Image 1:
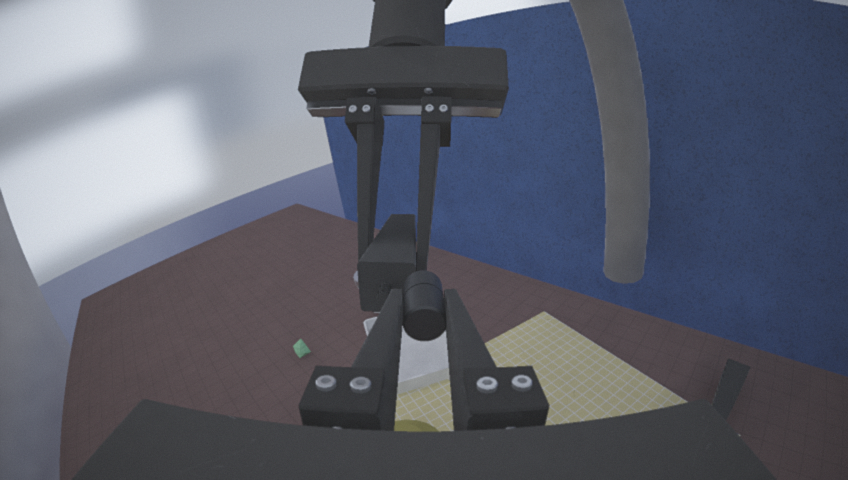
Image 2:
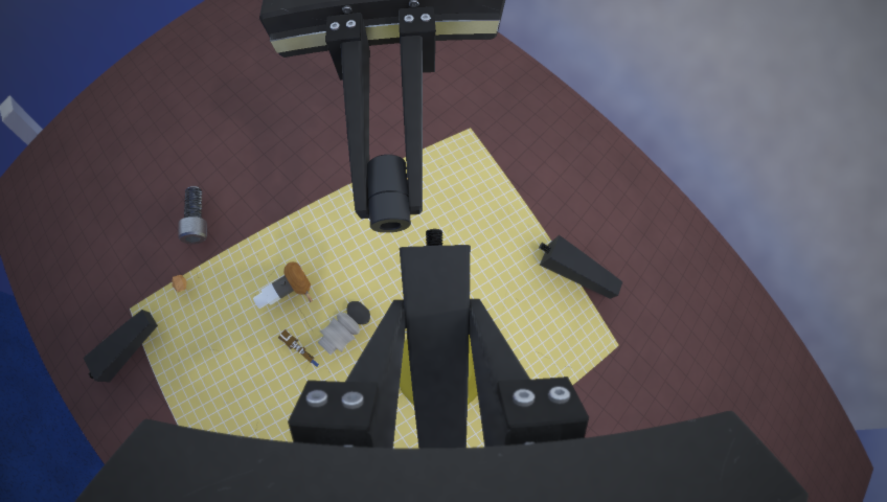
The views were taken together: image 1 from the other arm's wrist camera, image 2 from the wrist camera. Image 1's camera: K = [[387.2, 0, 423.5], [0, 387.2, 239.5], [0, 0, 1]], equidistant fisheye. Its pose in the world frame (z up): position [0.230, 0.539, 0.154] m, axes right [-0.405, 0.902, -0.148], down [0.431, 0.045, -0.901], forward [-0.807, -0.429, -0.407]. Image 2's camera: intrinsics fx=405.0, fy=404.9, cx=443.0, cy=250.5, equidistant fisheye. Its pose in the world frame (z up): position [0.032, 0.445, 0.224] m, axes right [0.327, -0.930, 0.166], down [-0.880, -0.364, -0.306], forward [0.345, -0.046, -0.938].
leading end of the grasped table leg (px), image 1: (384, 299)
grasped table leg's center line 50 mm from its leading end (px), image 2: (438, 343)
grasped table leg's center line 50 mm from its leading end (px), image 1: (395, 255)
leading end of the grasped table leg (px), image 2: (434, 231)
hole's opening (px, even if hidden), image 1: (422, 286)
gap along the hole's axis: 0.16 cm
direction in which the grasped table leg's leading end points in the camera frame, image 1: [-0.04, 0.39, -0.92]

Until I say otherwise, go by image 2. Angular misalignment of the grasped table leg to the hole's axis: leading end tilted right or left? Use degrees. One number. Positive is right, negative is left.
4

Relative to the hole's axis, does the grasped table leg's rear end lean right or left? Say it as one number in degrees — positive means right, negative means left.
-4
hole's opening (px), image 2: (390, 226)
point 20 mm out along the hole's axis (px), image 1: (421, 267)
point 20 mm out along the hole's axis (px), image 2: (394, 271)

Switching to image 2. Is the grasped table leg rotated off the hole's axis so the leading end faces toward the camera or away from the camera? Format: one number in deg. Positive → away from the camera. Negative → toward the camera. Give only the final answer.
0

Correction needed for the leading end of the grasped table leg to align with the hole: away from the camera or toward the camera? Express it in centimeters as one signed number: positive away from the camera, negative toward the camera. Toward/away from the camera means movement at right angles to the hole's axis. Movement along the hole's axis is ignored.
-0.74
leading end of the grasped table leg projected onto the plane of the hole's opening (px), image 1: (383, 301)

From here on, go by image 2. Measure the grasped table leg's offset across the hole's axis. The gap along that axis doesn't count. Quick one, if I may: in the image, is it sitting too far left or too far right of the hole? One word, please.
right

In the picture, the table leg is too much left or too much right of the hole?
Too much right
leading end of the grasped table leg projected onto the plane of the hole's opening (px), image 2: (433, 227)
